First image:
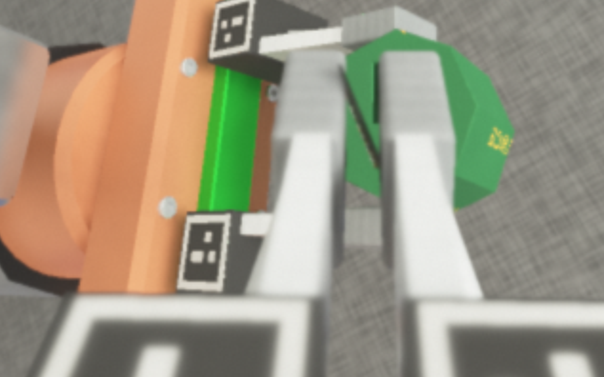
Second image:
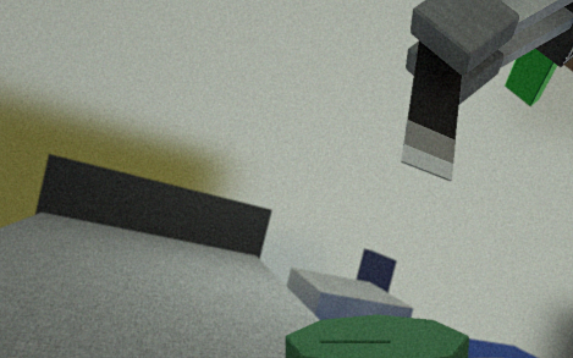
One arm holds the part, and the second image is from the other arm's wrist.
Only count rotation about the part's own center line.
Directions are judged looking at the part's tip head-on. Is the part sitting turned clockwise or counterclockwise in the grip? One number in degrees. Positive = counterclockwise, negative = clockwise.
-24
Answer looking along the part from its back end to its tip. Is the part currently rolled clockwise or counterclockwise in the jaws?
counterclockwise
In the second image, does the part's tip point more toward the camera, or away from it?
toward
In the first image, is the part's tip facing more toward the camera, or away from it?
away
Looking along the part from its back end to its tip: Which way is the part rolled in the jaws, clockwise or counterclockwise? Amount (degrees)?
counterclockwise, 24 deg
